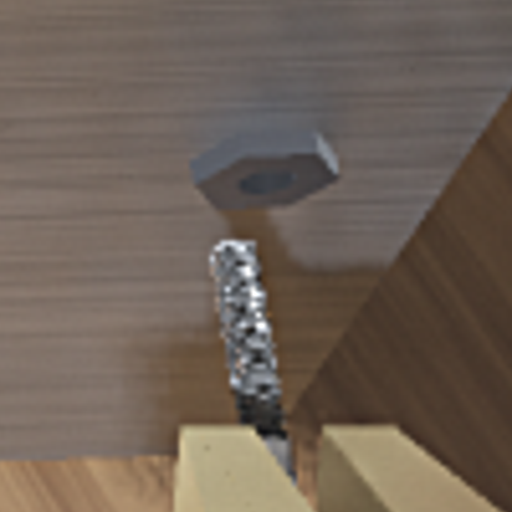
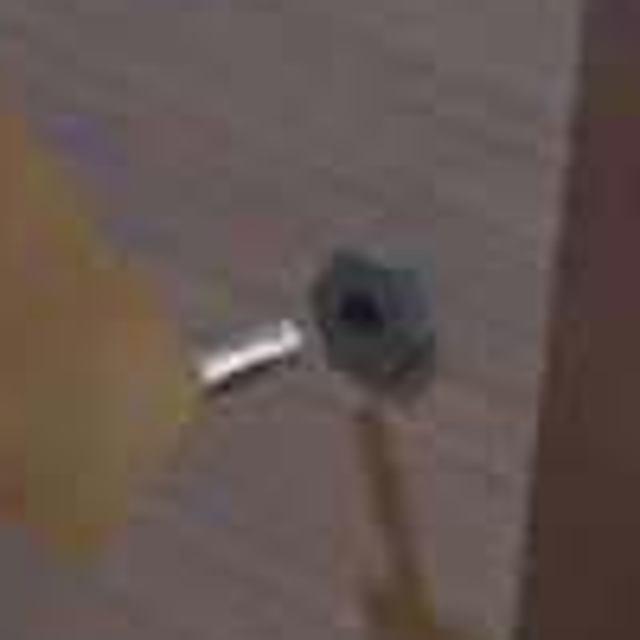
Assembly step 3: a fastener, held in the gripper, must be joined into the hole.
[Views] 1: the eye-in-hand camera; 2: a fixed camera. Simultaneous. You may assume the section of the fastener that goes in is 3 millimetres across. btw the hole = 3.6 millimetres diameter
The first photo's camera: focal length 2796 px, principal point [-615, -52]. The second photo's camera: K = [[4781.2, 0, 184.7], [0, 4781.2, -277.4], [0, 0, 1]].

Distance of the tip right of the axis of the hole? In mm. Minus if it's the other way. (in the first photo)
-2.9
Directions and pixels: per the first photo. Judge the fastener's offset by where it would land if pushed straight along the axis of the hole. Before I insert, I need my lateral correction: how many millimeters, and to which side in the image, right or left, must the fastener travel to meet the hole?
2.9 mm, right
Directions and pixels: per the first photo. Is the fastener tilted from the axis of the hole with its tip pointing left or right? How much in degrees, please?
1 degree right
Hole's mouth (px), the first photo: [266, 182]
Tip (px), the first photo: [232, 250]
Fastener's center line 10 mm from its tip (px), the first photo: [258, 395]
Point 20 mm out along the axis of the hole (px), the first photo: [325, 478]
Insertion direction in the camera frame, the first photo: [-0.03, -0.87, 0.49]
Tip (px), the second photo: [287, 346]
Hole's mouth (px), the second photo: [361, 318]
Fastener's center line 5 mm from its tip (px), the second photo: [231, 366]
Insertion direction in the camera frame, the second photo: [0.70, -0.17, 0.69]
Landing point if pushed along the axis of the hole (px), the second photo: [329, 330]
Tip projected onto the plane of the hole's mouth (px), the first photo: [222, 195]
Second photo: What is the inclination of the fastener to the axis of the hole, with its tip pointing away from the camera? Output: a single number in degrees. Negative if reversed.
-1
